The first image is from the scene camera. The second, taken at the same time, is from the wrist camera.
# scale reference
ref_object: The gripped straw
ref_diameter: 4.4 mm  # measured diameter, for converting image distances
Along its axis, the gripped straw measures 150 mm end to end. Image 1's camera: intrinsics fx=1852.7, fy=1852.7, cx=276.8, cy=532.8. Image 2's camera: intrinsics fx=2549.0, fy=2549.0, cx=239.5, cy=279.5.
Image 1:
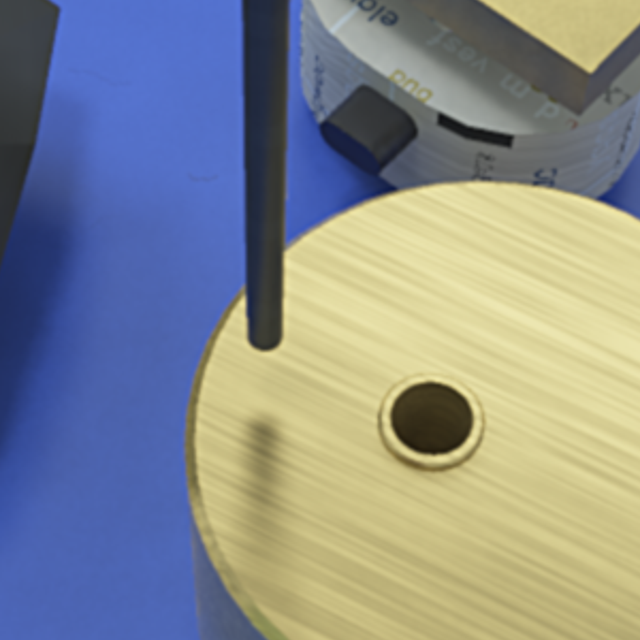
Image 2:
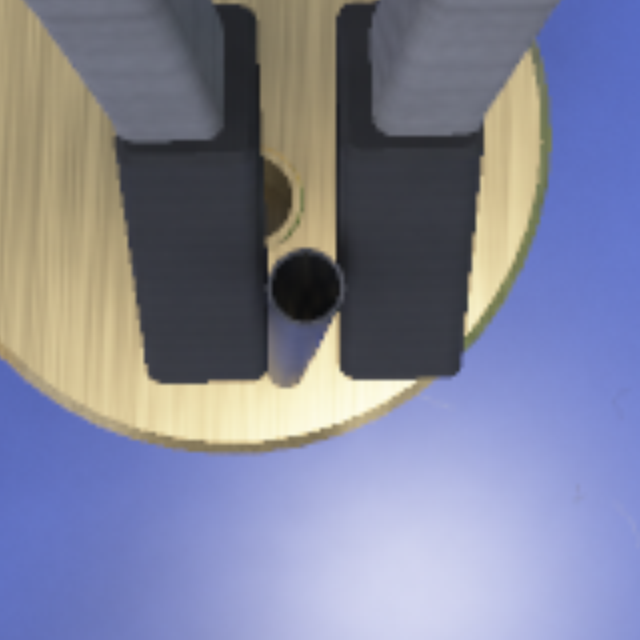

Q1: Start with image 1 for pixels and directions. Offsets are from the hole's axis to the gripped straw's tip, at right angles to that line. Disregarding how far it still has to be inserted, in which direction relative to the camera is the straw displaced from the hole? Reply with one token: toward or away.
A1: away
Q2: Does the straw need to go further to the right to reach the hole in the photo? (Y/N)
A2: Y
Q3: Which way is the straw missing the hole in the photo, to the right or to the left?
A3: It's missing it to the left.
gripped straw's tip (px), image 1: (264, 335)
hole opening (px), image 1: (431, 418)
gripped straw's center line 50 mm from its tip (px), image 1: (265, 64)
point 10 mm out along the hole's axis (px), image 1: (439, 378)
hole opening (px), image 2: (249, 198)
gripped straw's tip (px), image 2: (286, 369)
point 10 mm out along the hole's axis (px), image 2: (248, 189)
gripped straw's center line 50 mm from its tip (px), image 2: (290, 353)
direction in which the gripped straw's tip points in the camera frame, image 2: [0.01, 0.07, 1.00]
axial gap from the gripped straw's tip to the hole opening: 10 mm
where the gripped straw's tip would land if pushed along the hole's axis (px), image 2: (285, 372)
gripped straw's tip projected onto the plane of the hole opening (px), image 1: (264, 378)
